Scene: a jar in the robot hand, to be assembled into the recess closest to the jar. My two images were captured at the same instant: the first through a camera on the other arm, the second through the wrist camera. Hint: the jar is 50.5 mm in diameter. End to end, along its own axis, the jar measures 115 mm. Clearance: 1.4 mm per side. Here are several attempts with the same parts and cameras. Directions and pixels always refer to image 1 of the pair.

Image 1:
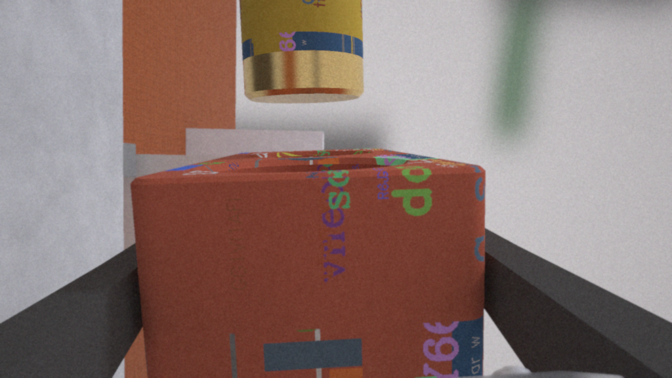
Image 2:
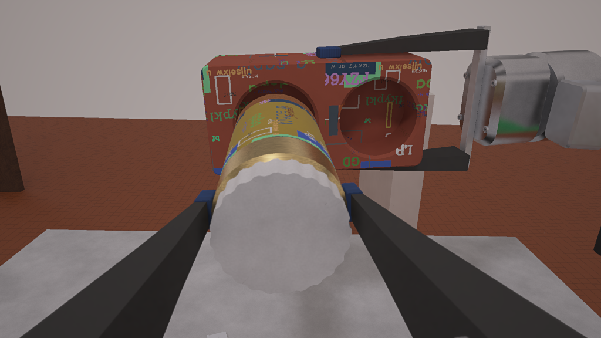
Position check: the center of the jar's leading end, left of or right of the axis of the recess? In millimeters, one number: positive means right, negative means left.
0.0
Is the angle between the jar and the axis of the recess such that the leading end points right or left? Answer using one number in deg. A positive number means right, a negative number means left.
0
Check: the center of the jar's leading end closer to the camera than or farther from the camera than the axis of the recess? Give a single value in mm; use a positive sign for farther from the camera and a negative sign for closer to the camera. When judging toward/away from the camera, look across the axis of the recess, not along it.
0.0
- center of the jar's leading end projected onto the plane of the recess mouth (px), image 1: [307, 153]

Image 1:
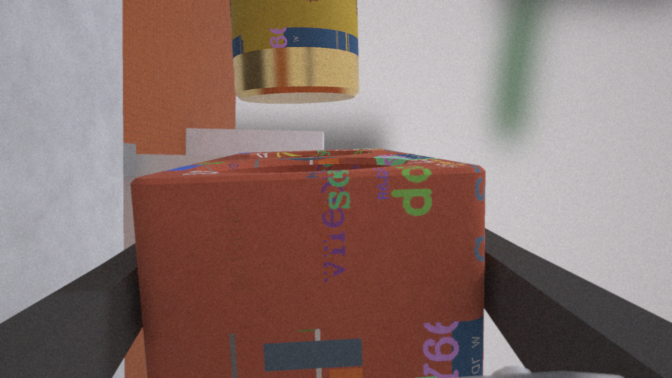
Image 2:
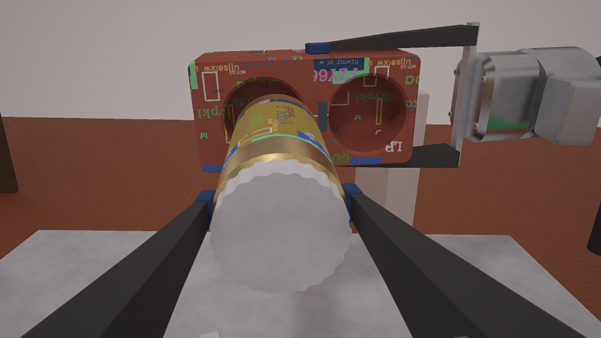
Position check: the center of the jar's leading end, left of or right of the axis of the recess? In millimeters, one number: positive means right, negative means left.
-2.9
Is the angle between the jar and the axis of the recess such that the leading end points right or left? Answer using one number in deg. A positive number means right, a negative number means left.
0
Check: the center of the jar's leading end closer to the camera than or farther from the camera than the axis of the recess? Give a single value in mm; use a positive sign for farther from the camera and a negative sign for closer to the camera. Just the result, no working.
-7.3
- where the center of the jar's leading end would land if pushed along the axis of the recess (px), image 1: [300, 154]

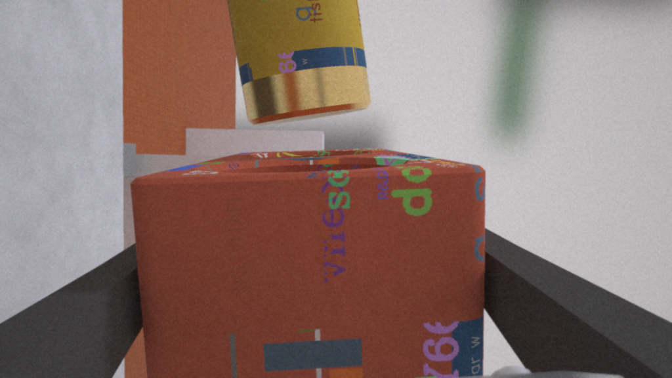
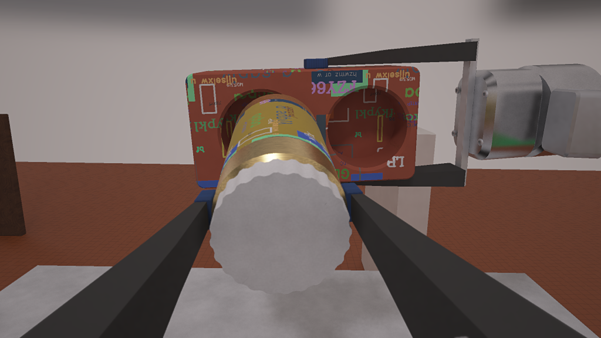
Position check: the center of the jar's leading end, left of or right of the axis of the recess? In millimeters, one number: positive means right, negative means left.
2.1
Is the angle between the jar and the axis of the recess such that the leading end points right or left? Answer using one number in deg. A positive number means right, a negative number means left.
7
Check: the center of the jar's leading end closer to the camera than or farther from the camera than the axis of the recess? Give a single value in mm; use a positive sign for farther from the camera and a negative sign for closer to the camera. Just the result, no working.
-9.5
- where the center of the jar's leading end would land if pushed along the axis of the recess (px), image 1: [312, 154]
